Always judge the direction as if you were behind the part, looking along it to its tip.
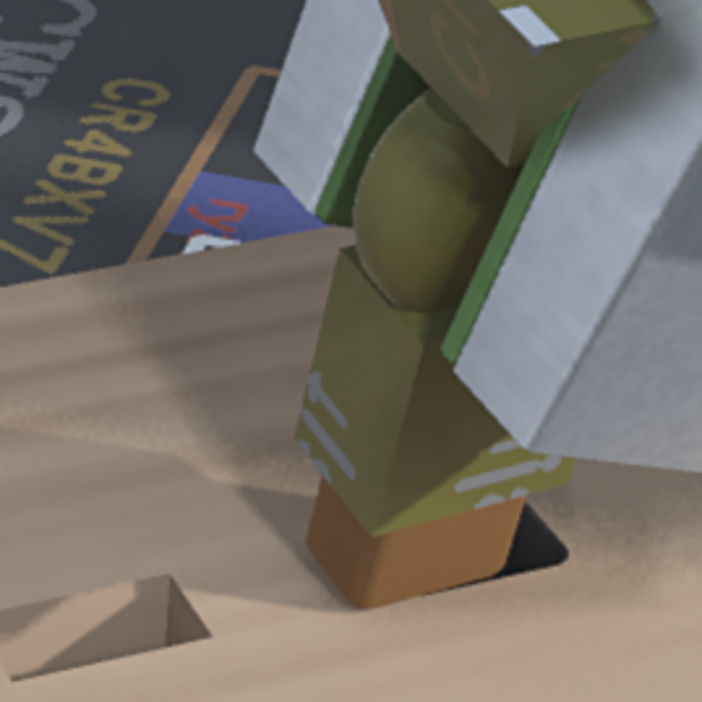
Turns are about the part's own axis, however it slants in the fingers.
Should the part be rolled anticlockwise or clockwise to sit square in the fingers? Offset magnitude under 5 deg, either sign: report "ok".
clockwise
